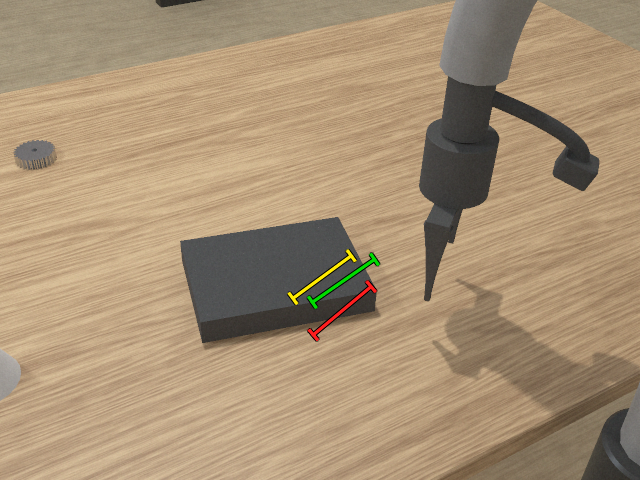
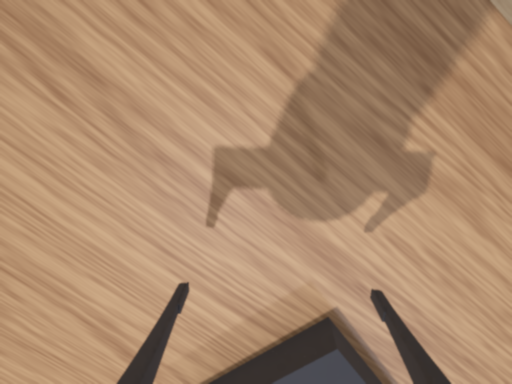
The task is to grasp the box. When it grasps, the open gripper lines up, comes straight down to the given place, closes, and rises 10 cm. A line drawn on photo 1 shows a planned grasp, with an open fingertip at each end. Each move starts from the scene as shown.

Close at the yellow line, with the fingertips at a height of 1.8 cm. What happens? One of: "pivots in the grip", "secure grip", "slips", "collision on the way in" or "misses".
collision on the way in

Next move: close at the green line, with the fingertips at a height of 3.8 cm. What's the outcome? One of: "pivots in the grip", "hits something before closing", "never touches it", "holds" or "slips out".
never touches it
